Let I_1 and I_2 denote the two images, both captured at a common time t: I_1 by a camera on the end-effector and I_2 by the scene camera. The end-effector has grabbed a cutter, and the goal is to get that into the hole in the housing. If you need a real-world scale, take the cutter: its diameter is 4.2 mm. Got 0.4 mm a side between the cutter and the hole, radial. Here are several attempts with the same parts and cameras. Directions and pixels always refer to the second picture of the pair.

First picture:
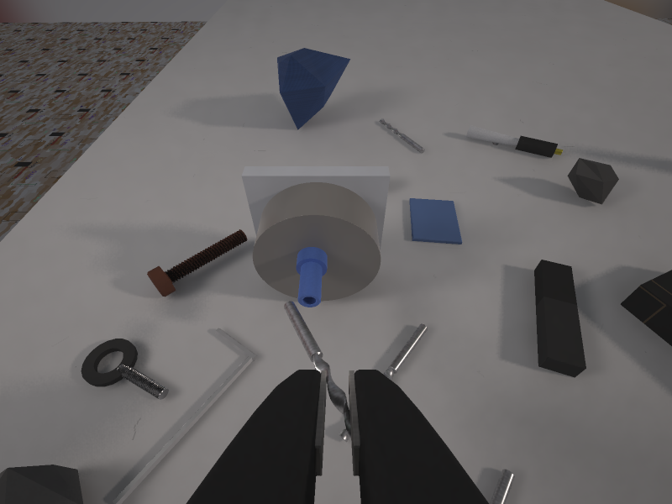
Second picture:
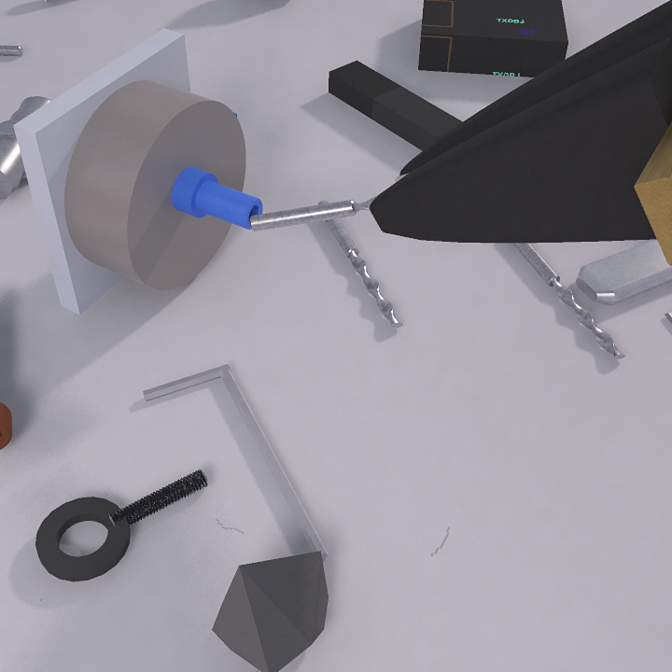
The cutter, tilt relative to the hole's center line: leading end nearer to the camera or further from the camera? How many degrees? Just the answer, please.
nearer, 9 degrees

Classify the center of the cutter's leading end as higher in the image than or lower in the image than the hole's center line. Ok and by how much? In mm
lower, 2.6 mm

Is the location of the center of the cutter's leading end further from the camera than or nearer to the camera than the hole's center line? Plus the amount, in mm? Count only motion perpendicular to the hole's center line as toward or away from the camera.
nearer, 7.4 mm

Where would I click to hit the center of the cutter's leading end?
(251, 223)

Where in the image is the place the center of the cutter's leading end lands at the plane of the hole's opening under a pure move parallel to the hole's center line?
(239, 219)

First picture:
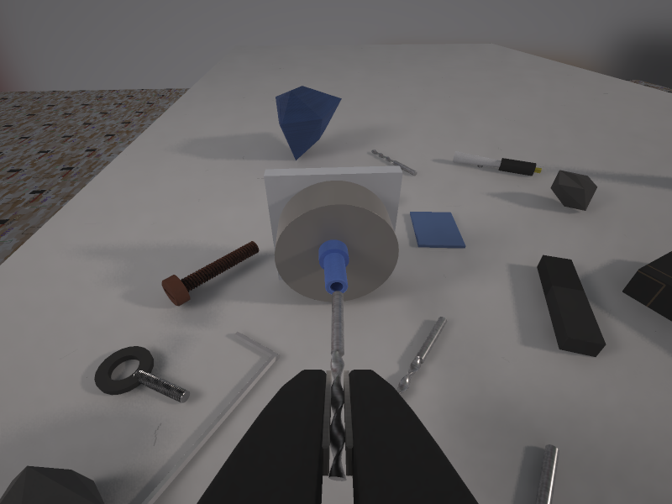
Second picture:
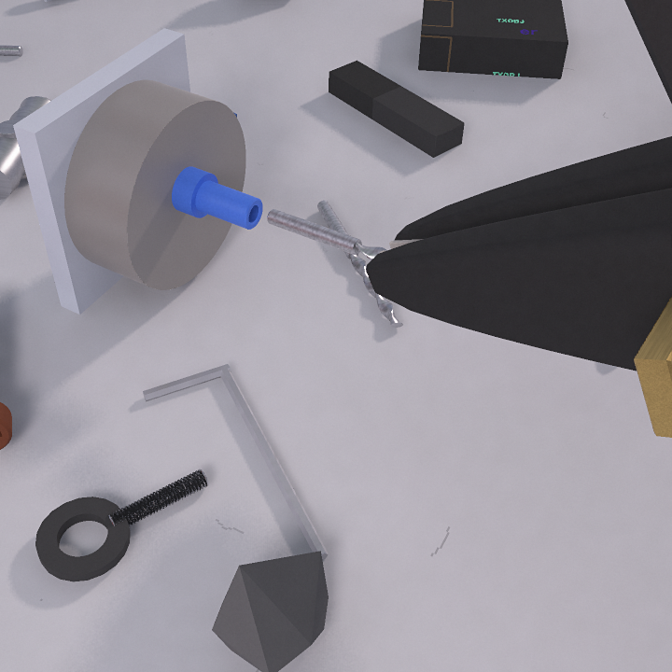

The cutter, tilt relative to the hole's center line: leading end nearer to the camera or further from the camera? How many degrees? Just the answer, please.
further, 6 degrees

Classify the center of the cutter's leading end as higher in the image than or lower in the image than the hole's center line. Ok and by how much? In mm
higher, 1.2 mm

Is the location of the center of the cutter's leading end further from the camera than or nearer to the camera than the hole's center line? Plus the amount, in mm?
nearer, 1.1 mm

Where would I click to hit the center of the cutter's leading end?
(270, 216)

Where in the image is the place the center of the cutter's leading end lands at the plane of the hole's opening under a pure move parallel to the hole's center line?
(254, 209)

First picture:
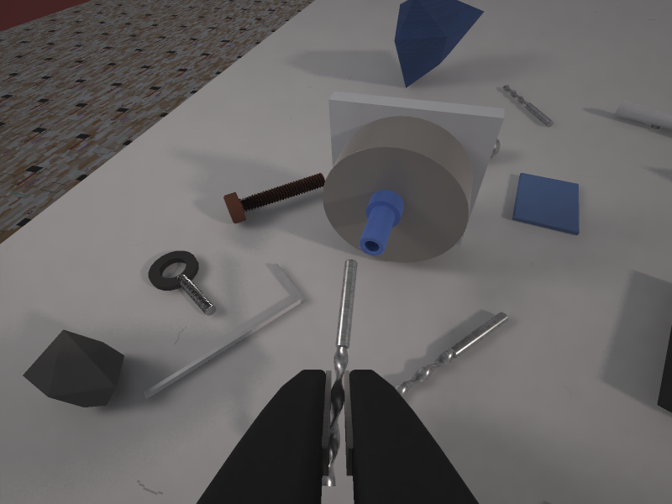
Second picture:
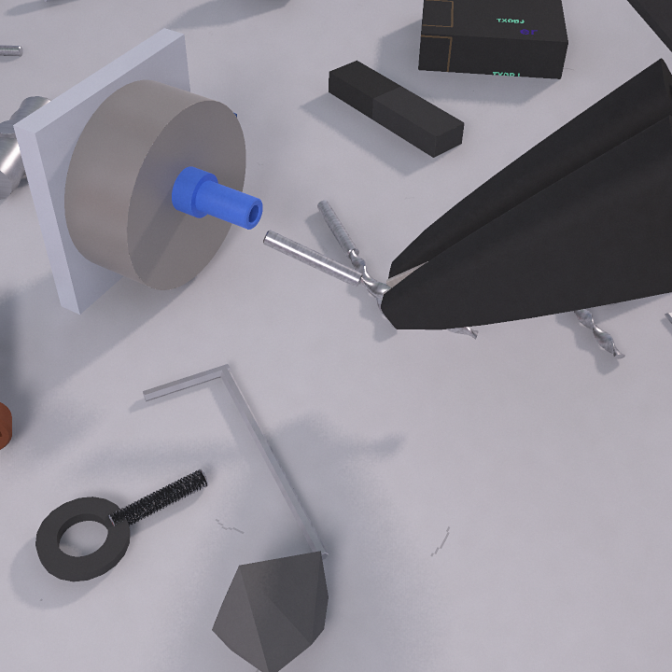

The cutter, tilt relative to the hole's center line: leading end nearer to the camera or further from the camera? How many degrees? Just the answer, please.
nearer, 19 degrees

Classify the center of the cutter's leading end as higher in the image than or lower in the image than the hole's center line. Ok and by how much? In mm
lower, 4.5 mm

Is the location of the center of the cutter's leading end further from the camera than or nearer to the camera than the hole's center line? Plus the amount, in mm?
nearer, 2.7 mm

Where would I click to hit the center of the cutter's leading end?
(265, 236)

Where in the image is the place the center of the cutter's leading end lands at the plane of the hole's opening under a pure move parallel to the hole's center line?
(244, 228)
